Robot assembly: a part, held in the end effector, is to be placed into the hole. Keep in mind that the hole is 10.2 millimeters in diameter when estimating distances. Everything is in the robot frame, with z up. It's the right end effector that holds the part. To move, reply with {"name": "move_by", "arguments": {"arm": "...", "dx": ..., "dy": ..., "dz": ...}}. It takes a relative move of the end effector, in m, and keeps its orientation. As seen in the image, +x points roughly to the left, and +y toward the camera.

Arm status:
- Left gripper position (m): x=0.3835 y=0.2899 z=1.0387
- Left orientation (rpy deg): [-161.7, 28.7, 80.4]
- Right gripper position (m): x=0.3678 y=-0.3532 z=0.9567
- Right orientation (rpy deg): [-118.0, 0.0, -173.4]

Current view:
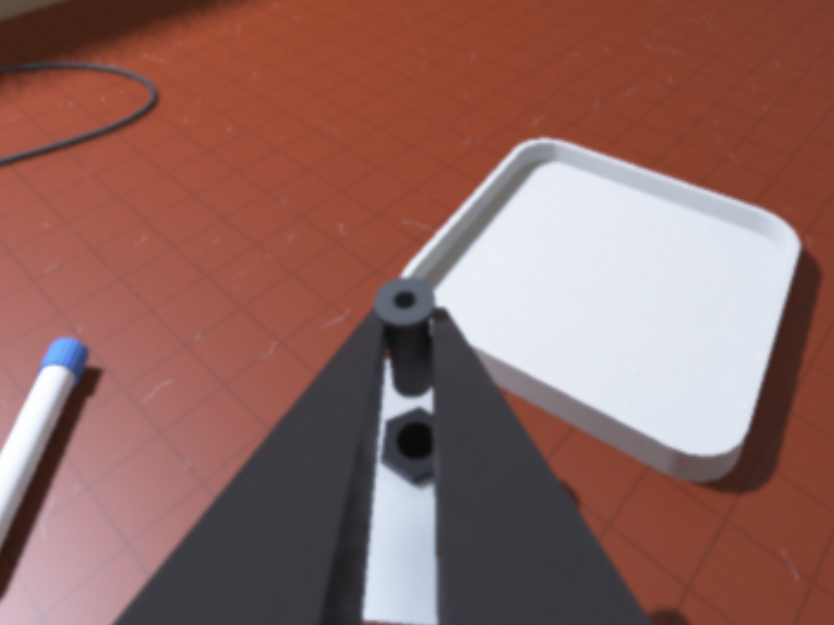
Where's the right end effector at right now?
x=0.3678 y=-0.3532 z=0.9567
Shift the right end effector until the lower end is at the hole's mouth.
{"name": "move_by", "arguments": {"arm": "right", "dx": -0.0003, "dy": -0.0031, "dz": -0.0262}}
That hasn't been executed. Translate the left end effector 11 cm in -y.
{"name": "move_by", "arguments": {"arm": "left", "dx": 0.0000, "dy": -0.1100, "dz": 0.0000}}
